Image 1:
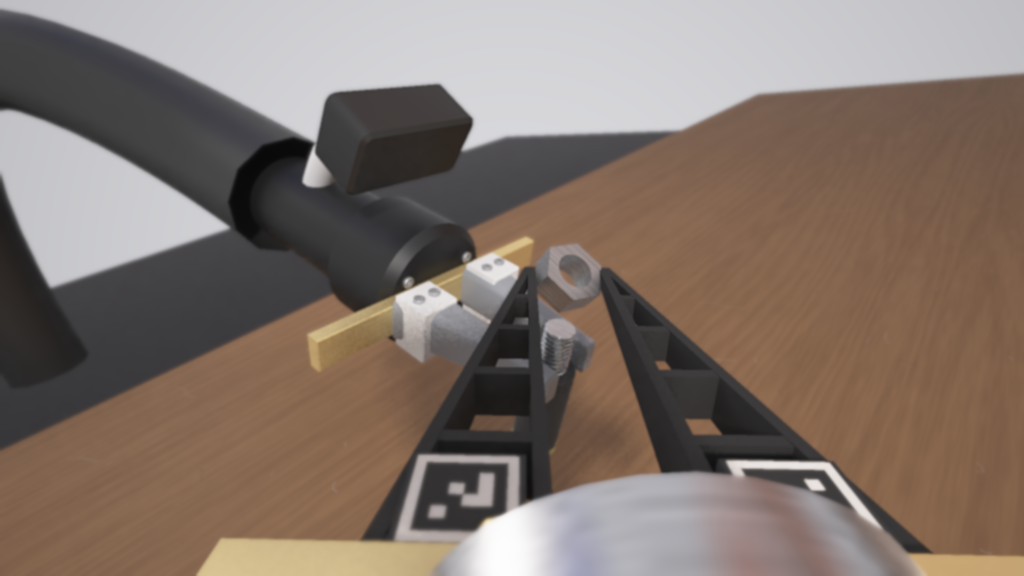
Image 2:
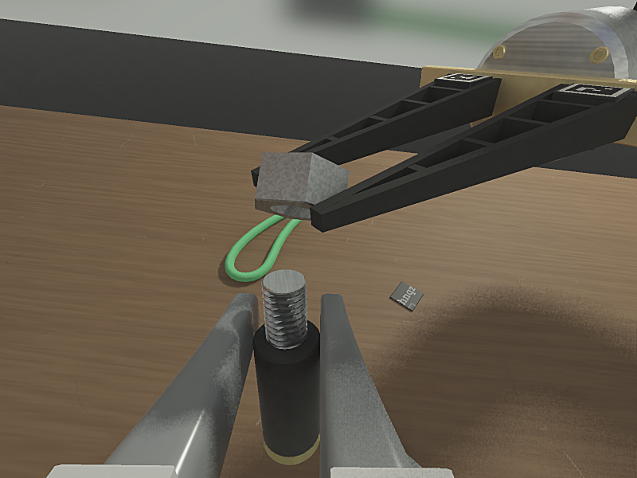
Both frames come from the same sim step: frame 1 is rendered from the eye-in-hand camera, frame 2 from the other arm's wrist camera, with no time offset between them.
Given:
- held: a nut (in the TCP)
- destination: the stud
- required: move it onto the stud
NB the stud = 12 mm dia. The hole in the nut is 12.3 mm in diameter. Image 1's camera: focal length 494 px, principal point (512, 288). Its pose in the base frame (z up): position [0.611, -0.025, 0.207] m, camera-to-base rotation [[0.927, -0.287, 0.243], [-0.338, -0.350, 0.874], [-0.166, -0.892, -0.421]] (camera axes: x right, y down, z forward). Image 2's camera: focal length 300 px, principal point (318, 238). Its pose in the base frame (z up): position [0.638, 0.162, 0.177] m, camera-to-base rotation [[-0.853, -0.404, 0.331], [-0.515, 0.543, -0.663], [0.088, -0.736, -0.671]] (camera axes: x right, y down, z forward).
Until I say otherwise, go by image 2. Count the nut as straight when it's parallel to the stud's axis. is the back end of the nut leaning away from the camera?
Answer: yes
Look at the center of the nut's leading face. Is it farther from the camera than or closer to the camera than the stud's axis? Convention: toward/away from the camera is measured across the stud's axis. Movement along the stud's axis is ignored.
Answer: Closer
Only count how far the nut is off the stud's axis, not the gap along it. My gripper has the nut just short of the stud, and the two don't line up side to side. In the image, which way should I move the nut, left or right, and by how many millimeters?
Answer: Left, 4 mm
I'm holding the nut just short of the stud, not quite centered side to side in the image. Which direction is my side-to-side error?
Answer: Rightward.
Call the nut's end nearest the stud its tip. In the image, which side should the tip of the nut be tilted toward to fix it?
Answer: Right
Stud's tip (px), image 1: (560, 327)
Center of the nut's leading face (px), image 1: (560, 285)
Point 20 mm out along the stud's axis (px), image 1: (571, 282)
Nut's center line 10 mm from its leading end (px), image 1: (575, 271)
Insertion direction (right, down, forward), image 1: [-0.14, 0.83, 0.54]
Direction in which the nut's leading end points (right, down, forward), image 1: [-0.41, 0.44, 0.80]
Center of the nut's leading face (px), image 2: (296, 212)
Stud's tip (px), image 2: (283, 279)
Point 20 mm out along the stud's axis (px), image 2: (280, 206)
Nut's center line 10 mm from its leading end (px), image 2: (303, 170)
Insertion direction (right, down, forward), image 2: [0.00, 0.91, 0.40]
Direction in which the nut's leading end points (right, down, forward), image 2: [-0.14, 0.98, -0.11]
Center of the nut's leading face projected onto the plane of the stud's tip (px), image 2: (298, 284)
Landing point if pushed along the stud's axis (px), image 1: (549, 329)
